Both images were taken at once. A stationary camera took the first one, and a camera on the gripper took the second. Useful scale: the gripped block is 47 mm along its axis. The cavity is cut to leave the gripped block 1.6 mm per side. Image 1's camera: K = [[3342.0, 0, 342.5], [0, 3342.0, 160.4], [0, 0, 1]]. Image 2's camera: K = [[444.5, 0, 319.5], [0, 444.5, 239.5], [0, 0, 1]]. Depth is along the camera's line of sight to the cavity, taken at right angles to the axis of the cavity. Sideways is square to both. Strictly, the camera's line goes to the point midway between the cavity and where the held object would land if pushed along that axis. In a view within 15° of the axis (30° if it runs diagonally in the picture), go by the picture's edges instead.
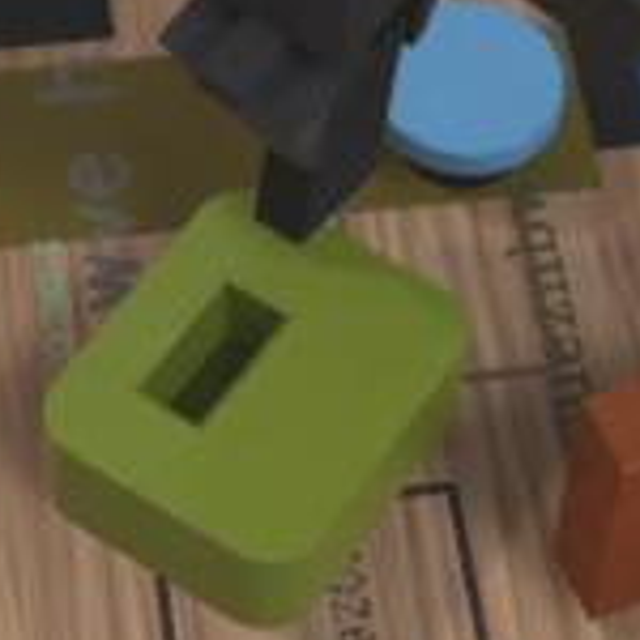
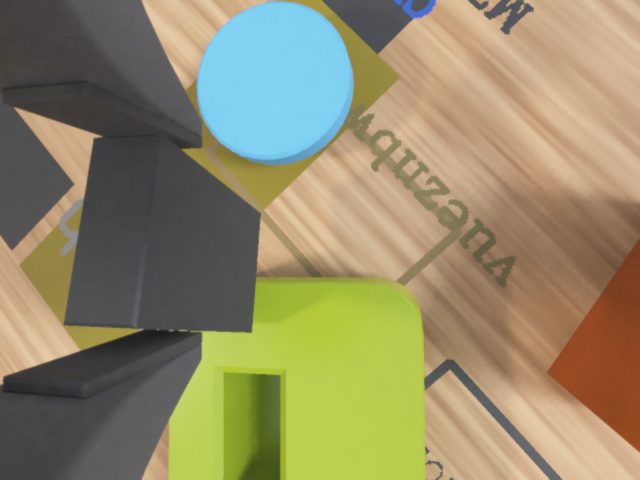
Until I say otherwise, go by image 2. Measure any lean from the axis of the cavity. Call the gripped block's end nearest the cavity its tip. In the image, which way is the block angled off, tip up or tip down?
Tip down
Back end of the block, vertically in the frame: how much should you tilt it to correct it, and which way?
9°, down
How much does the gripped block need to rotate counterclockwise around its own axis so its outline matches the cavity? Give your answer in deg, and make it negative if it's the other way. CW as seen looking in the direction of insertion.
1
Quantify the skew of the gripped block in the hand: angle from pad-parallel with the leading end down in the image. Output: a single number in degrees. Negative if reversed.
12
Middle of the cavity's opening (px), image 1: (212, 347)
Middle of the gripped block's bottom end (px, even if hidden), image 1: (315, 195)
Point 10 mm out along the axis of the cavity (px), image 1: (213, 320)
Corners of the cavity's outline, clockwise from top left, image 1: (227, 275), (288, 310), (198, 421), (136, 384)
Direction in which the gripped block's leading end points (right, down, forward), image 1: [-0.13, 0.70, 0.70]
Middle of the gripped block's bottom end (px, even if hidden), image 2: (234, 271)
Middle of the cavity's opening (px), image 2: (248, 442)
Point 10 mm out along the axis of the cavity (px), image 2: (232, 459)
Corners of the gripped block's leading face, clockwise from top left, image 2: (219, 216), (259, 215), (251, 330), (208, 328)
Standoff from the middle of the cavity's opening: 2.6 mm
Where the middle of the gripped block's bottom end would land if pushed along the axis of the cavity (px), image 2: (238, 271)
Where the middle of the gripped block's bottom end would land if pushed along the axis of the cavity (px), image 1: (315, 202)
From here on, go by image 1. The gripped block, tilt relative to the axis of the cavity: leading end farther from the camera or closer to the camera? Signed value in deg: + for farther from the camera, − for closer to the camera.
-8
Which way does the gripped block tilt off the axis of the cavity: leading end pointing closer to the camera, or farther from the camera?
Closer
